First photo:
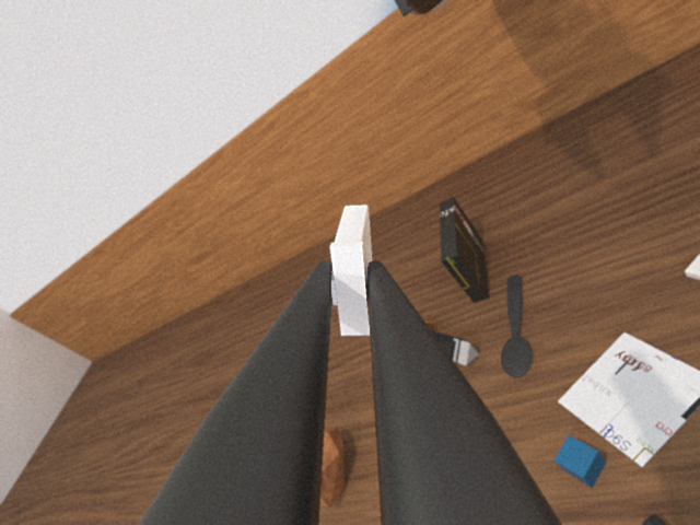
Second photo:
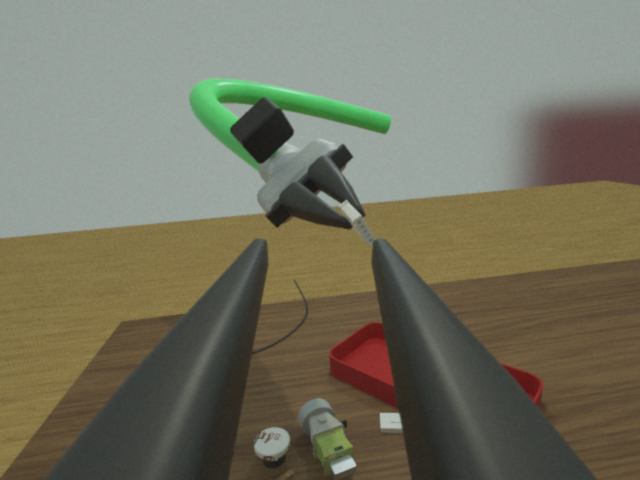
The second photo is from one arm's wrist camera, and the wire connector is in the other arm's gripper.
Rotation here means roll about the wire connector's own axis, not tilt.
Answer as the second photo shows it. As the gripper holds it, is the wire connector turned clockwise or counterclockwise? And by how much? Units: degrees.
Clockwise, 5 deg

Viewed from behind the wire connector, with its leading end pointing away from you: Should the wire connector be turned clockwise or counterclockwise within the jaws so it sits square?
Clockwise
